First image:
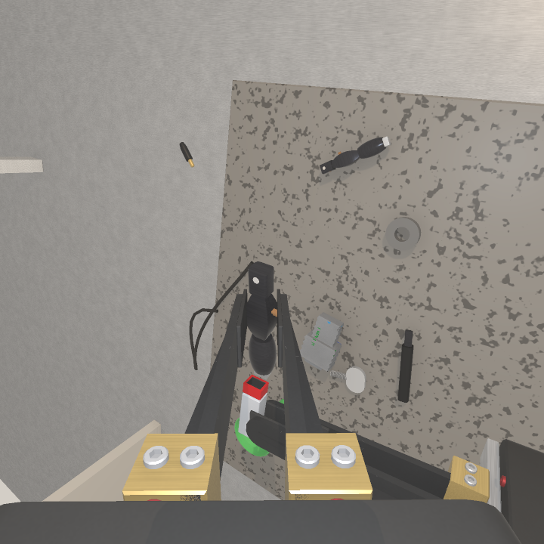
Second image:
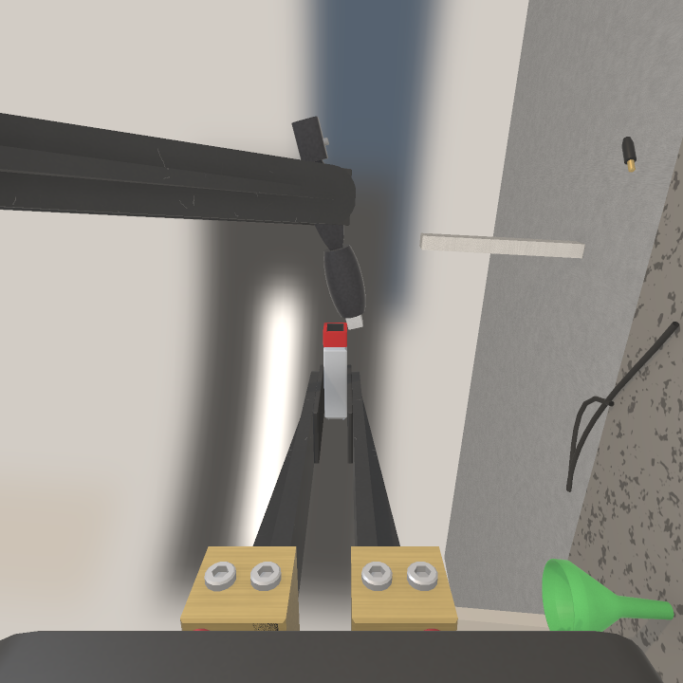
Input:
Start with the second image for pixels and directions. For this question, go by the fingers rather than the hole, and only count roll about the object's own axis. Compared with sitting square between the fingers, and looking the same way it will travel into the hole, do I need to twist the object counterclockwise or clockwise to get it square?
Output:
counterclockwise

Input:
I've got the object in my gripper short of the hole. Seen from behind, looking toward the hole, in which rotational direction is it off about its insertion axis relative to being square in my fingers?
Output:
Clockwise

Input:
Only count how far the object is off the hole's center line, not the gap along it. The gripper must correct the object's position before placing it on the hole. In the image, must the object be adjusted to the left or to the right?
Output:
To the left

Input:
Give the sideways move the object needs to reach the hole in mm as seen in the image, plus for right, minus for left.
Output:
-8.3 mm

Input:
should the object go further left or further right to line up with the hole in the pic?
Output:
further left

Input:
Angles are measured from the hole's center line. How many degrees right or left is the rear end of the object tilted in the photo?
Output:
13.4° left.
